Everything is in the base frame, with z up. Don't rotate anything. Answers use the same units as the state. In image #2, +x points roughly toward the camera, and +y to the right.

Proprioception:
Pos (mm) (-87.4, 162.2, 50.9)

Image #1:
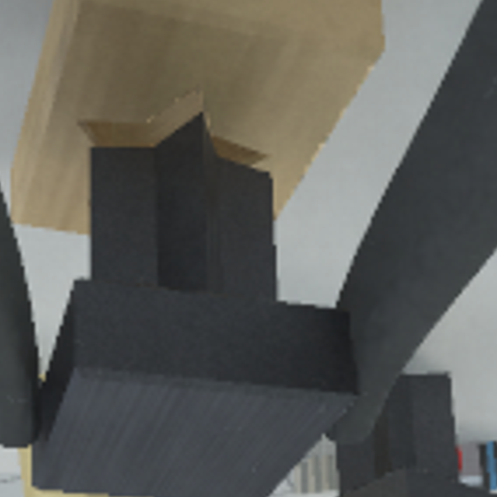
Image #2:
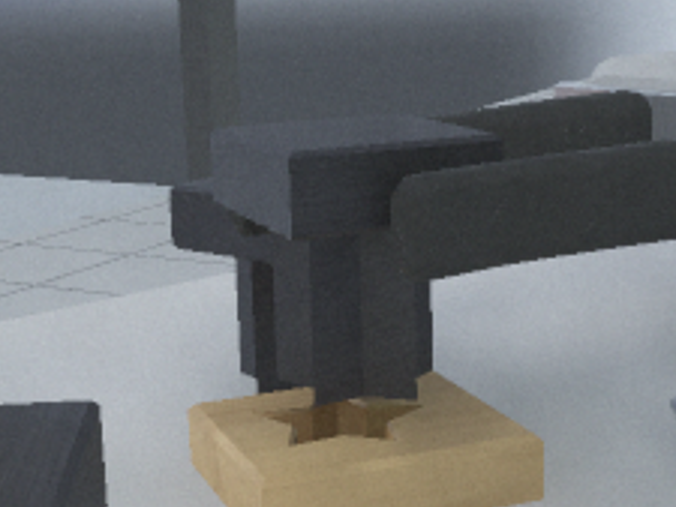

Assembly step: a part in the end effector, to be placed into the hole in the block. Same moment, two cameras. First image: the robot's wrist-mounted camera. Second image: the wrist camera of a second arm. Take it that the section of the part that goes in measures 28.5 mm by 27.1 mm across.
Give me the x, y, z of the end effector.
(-87.4, 162.2, 50.9)
